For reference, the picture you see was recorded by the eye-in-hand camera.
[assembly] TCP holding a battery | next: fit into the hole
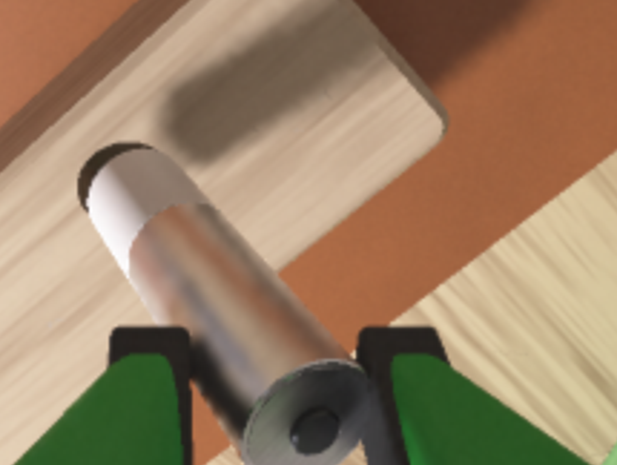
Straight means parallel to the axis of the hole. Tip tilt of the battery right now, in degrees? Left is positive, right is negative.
+15°
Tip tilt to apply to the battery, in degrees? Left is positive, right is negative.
-15°
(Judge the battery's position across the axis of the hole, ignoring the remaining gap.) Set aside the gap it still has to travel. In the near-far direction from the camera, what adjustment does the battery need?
Move it farther from the camera.
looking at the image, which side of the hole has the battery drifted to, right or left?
right
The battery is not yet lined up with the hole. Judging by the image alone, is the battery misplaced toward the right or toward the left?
Toward the right
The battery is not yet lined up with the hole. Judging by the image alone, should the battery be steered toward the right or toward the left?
Toward the left
